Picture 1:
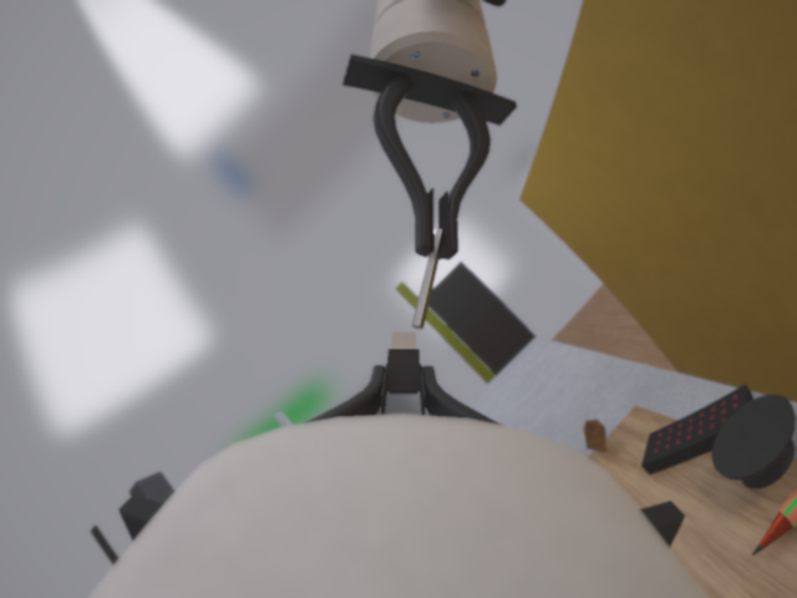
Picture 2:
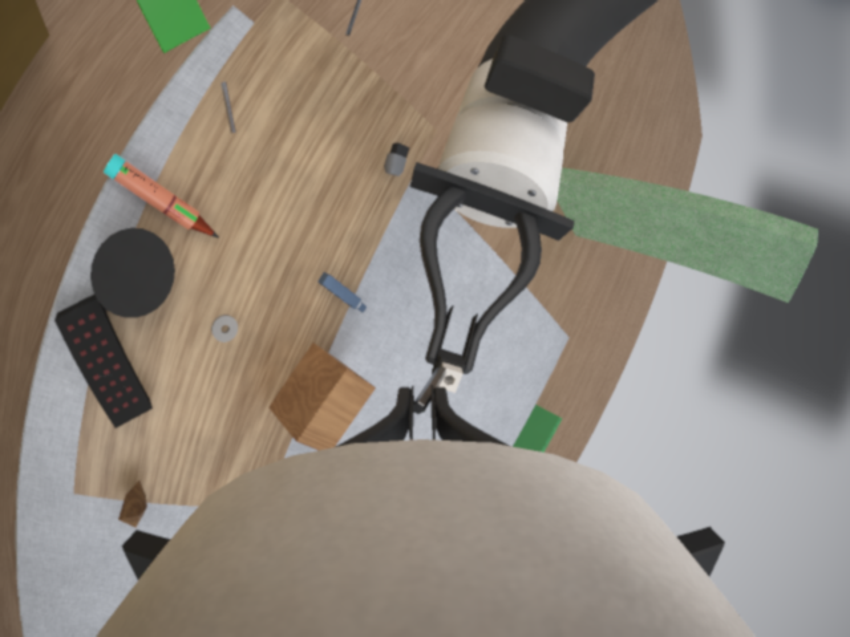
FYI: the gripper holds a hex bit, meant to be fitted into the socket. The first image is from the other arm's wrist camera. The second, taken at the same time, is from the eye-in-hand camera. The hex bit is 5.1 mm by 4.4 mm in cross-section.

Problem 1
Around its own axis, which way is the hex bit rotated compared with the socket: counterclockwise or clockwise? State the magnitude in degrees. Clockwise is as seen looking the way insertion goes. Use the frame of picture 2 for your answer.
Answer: Can't tell exactly from this view: probably between 5° counterclockwise and 37° counterclockwise. A closer look or another angle would help.

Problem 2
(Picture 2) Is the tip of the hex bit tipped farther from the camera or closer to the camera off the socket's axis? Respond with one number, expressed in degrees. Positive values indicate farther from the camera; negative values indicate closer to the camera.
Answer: 5

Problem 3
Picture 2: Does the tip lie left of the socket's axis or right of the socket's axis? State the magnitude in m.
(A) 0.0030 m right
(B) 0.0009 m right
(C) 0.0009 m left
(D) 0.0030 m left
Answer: D

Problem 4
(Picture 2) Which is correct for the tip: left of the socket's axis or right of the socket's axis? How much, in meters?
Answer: 0.0030 m left

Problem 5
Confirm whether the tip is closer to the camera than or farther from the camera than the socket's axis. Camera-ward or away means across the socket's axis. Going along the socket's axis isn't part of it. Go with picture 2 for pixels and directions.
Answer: closer

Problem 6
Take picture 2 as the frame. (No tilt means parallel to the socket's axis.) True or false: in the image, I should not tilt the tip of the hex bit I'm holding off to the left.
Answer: False

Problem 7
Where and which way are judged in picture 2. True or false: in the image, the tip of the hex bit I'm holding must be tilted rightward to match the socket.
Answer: False
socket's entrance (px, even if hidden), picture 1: [403, 334]
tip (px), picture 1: [417, 327]
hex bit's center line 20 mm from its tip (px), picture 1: [427, 282]
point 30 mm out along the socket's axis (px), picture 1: [404, 267]
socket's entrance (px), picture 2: [449, 380]
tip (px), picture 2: [441, 370]
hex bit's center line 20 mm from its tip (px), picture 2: [432, 384]
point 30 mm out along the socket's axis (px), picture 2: [453, 409]
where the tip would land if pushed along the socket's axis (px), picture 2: [441, 369]
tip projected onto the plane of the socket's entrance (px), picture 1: [417, 332]
